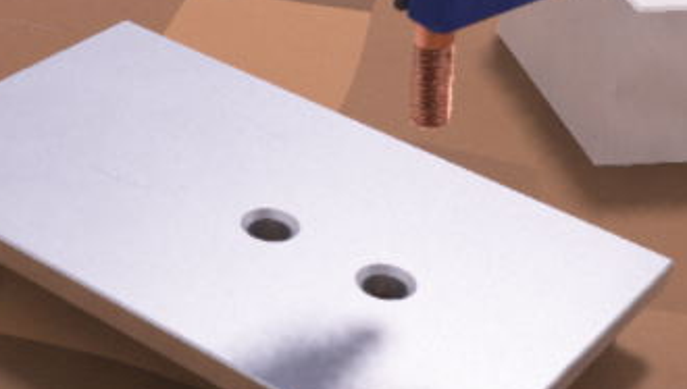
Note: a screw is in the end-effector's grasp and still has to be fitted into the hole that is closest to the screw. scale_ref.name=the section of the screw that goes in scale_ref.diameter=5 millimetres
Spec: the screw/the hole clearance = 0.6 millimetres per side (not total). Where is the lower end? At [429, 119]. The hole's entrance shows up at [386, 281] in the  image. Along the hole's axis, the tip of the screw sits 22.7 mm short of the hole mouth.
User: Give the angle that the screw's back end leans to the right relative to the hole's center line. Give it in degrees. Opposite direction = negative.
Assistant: -6.4
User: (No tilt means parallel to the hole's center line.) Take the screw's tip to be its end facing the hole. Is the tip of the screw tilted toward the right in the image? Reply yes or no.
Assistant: yes
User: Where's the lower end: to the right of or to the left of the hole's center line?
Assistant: Right
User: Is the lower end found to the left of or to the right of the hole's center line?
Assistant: Right
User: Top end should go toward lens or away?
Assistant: away
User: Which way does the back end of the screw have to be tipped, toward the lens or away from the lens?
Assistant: Away from the lens
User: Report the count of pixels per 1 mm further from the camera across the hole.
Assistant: 4.4
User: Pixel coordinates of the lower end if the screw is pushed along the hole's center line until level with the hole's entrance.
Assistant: [400, 268]
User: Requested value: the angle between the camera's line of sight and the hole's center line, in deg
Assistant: 54.9
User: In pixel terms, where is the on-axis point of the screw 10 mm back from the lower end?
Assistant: [433, 49]
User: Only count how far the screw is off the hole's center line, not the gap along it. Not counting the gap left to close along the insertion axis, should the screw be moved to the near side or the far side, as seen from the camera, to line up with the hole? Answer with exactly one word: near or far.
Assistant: near
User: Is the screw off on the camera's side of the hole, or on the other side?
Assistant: the other side
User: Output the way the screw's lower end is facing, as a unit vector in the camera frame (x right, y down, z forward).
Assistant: [0.06, 0.76, 0.65]
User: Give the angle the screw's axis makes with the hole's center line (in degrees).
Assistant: 8.0
